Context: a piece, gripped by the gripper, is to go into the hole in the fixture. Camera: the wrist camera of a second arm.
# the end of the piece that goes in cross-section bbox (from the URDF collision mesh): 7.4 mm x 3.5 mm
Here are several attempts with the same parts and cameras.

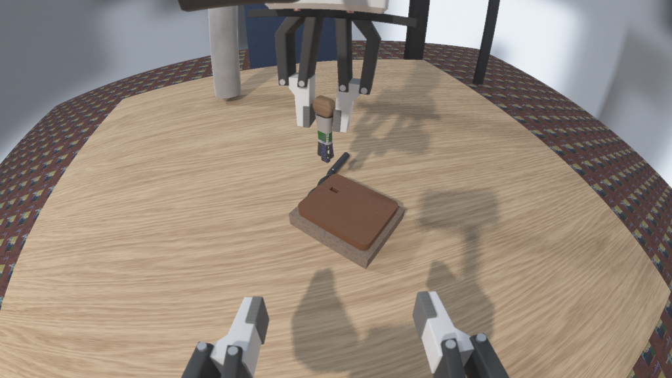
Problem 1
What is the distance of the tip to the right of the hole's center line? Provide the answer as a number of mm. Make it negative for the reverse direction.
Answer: -7.9
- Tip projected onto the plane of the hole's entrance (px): (326, 184)

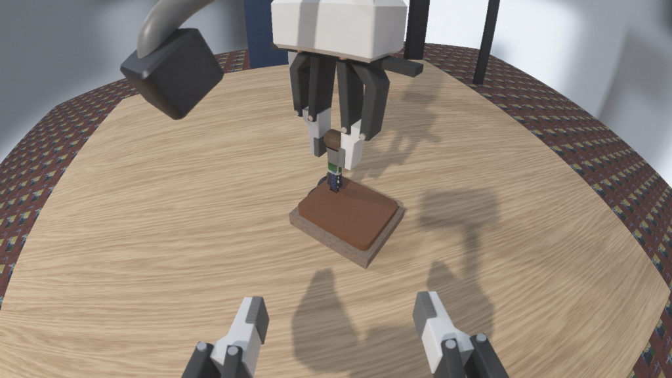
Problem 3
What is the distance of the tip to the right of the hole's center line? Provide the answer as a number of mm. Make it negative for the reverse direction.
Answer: 0.0
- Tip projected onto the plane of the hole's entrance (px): (334, 189)

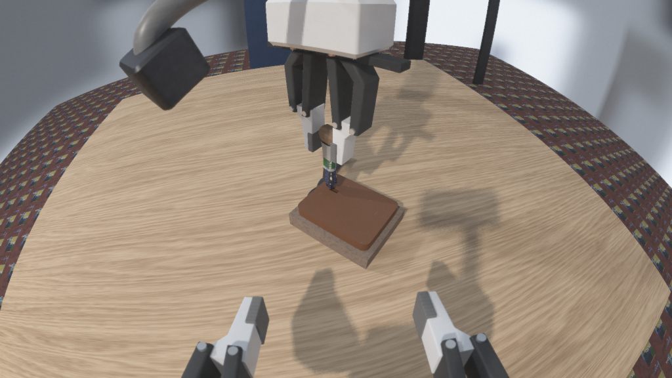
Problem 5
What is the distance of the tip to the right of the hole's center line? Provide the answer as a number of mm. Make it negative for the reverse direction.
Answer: -4.4
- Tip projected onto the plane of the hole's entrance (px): (329, 188)

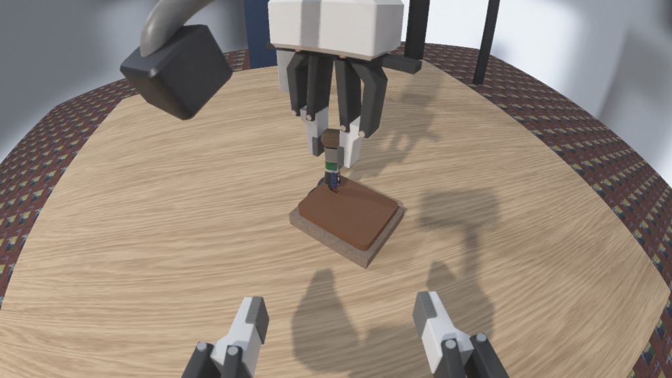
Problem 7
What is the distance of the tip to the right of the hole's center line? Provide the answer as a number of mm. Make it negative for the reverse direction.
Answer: -2.2
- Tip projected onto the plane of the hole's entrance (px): (332, 188)

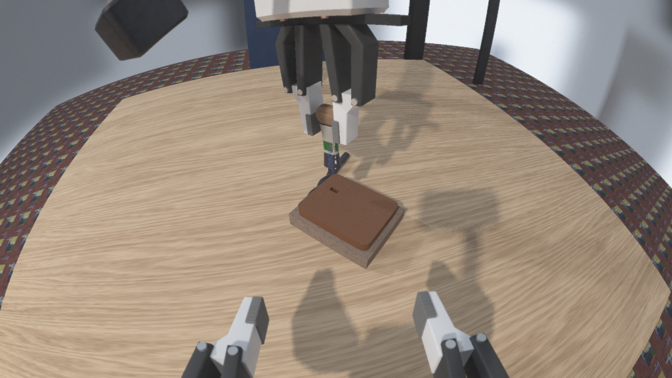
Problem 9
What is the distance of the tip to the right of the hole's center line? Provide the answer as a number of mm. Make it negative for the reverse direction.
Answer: -1.5
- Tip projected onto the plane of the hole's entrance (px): (332, 193)

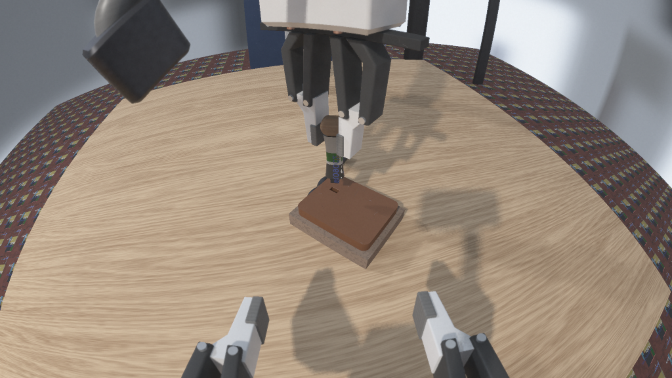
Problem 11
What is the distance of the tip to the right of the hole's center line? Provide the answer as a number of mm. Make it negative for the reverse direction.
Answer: 0.3
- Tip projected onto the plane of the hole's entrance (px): (334, 199)

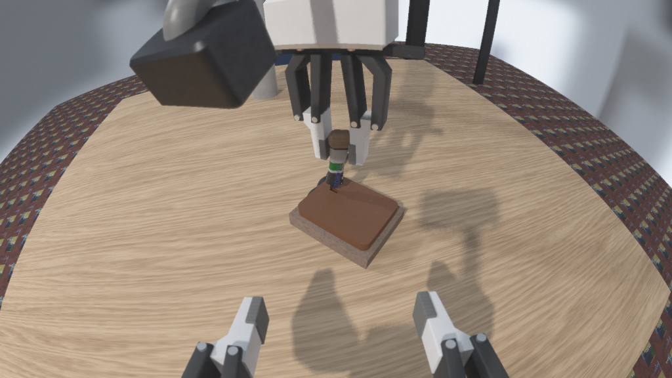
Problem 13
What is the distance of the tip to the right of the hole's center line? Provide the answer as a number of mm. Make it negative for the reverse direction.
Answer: -0.9
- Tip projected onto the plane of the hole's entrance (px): (333, 190)

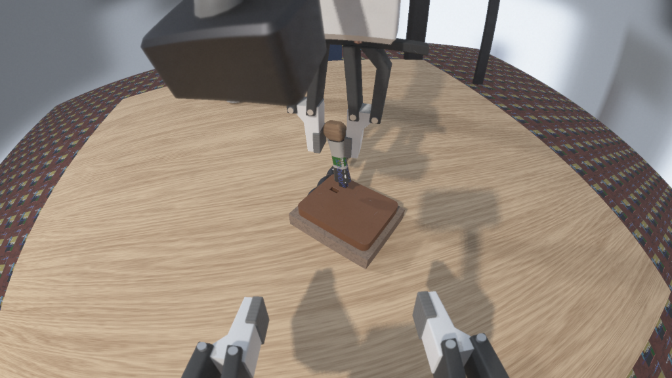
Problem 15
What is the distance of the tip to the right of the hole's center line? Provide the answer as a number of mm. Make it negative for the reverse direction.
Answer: 8.2
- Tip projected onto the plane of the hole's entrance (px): (343, 196)
